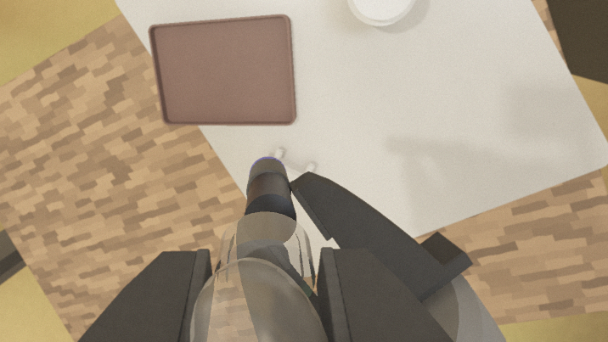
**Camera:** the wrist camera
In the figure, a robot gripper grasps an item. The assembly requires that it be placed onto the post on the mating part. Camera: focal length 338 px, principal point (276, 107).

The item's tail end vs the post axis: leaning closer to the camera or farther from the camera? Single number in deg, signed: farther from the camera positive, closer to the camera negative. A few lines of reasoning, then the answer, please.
If it were straight, the item would be seen about 23° from end-on
It's seen about 42° from end-on
Its tail end leans 42 - 23 = 19° farther from the camera, so its leading end points closer to the camera
Final answer: 19
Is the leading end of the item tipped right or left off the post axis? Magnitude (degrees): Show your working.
Leading end at (264, 249)
20 mm back along its center line: (264, 336)
If it were straight, that would be at (265, 301)
The difference has a component of 1.6 px left
At about 6.1 px/mm, that's 1.6 / 6.1 = 0.3 mm
Its tail end leans asin(0.3 / 20) = 1° that way, so its leading end points right
Final answer: 1° right
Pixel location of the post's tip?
(270, 220)
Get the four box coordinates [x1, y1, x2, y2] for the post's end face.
[243, 193, 296, 247]
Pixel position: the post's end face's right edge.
(296, 219)
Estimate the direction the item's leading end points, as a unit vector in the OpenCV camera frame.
[-0.03, -0.33, 0.94]
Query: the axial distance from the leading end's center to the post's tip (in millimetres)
17.6
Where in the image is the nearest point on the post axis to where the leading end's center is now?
(271, 247)
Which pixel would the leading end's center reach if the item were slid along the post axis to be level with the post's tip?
(264, 221)
